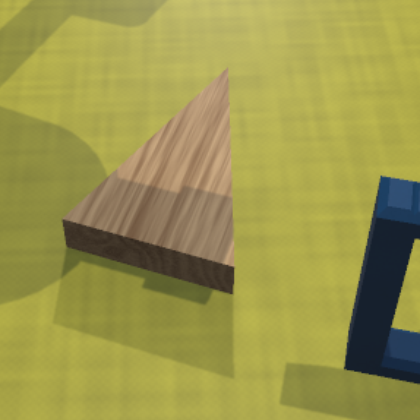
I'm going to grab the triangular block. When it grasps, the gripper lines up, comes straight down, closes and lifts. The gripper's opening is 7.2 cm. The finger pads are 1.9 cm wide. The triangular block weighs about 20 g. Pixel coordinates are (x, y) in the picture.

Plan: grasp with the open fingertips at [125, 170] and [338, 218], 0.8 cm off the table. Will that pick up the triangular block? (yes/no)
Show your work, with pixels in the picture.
Way in: a finger hits the triangular block at [111, 176].
Answer: no
